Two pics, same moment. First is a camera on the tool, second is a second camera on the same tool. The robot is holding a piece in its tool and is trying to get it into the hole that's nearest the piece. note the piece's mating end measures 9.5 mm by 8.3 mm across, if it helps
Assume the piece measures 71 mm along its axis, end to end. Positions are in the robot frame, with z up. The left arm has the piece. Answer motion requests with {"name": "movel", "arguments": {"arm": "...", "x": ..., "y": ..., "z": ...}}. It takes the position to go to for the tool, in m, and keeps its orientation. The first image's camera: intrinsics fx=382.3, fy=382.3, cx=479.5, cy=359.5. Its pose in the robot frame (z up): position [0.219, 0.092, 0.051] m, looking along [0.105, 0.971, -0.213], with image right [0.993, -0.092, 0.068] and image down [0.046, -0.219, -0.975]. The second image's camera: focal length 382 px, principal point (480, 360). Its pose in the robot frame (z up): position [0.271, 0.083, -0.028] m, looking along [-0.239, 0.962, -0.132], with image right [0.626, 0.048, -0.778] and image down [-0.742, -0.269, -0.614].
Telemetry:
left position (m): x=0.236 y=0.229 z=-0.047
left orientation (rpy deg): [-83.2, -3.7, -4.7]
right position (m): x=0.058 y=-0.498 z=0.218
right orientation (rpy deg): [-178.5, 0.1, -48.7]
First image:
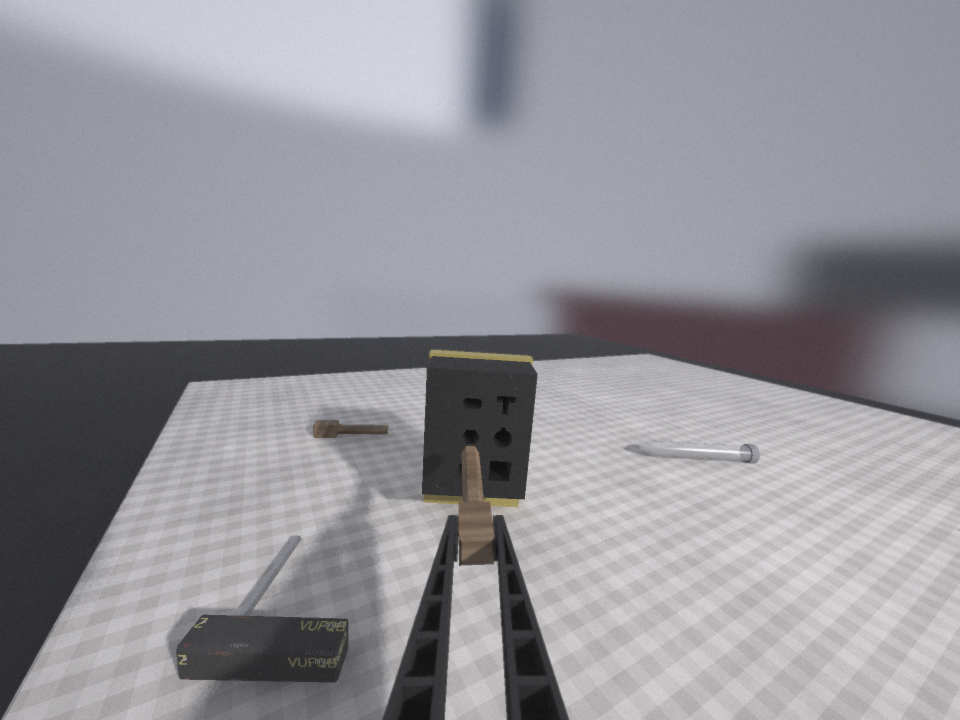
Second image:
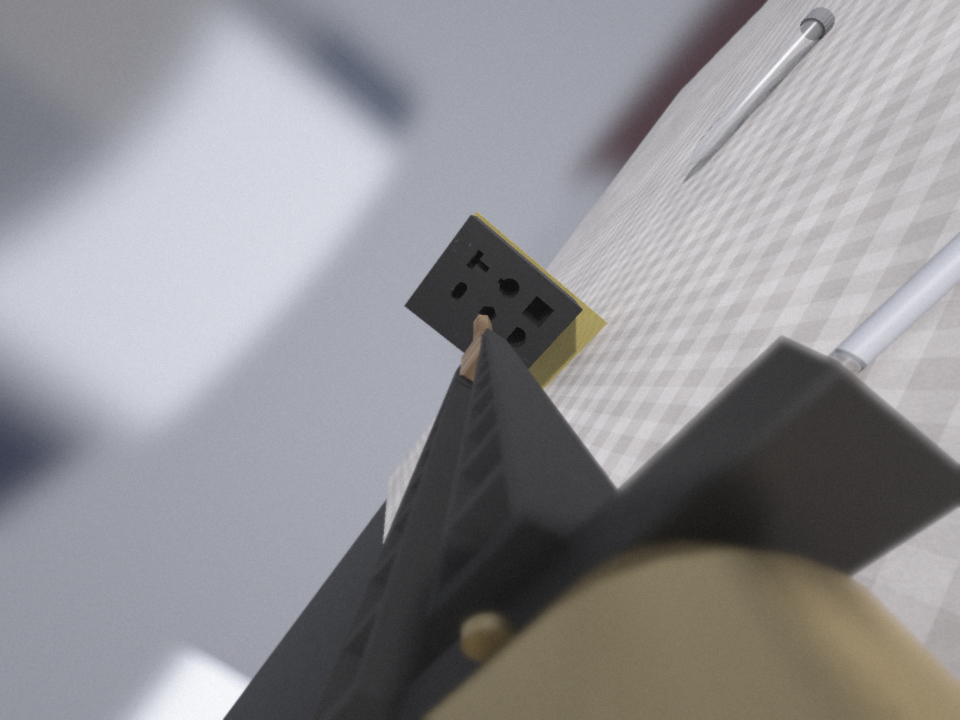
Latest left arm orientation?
[-83.2, -3.7, -4.7]
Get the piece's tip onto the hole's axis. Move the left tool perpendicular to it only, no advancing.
{"name": "movel", "arguments": {"arm": "left", "x": 0.236, "y": 0.229, "z": -0.048}}
